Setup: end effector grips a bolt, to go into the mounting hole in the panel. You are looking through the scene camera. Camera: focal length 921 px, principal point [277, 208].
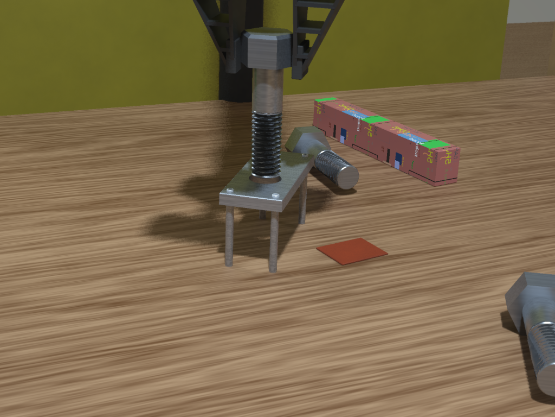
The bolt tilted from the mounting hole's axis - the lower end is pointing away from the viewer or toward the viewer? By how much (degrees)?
0°
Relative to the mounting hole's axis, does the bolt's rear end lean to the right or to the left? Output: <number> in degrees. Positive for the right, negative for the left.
-1
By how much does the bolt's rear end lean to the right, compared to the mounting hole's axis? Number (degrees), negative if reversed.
-1
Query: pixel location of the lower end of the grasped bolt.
[265, 174]
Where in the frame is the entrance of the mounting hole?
[265, 178]
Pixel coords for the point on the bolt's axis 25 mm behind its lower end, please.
[266, 137]
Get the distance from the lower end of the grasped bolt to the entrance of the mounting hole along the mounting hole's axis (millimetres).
2.9
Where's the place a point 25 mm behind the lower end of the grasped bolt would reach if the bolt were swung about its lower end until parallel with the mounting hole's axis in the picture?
[266, 137]
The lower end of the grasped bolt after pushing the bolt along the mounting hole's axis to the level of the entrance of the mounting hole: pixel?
[265, 178]
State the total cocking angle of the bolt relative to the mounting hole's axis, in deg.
1
